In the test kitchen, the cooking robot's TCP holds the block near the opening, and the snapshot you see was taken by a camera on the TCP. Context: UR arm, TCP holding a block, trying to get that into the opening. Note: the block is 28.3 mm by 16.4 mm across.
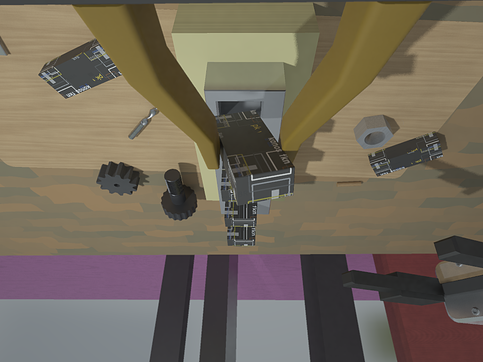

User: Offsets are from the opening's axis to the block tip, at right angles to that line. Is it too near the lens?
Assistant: Yes
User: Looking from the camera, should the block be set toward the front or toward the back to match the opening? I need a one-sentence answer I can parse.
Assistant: It should be set toward the back.
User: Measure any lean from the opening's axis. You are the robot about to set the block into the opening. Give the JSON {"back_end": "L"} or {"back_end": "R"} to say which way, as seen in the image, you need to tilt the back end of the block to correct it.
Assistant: {"back_end": "L"}
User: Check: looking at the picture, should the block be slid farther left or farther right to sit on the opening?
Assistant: Farther right
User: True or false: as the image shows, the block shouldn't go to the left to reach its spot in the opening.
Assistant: True
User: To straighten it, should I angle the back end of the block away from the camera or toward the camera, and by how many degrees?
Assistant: Away from the camera, 22 degrees
